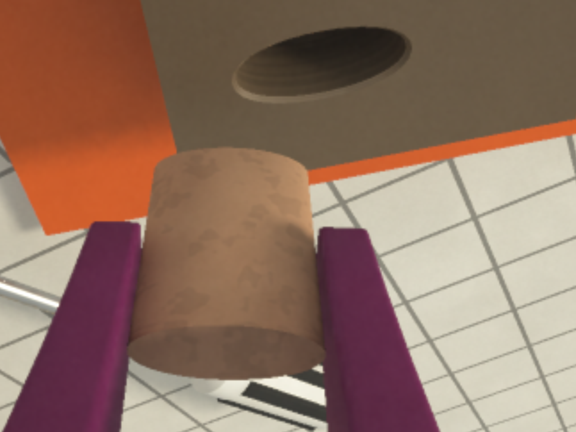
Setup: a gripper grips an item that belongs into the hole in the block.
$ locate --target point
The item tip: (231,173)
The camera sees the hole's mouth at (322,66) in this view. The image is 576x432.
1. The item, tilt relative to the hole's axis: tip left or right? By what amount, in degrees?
right, 6°

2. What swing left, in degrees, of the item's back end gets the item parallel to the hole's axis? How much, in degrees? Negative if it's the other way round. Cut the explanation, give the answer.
-6

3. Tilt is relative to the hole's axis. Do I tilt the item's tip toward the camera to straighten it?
Yes.

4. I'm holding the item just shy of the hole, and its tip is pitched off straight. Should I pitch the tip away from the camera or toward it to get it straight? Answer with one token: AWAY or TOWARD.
TOWARD

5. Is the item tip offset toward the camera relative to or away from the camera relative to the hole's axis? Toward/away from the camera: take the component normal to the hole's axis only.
away

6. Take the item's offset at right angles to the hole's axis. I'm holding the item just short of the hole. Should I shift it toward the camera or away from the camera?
I should shift it toward the camera.

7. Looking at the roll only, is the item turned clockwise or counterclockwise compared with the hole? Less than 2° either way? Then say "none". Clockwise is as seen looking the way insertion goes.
clockwise

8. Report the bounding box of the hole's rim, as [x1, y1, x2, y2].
[237, 30, 406, 99]

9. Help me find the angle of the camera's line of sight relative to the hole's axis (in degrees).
43°

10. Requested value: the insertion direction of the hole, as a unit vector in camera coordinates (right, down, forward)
[-0.16, -0.78, 0.61]

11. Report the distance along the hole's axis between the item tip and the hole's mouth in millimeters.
10.0 mm

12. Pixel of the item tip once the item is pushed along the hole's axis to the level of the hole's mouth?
(220,121)
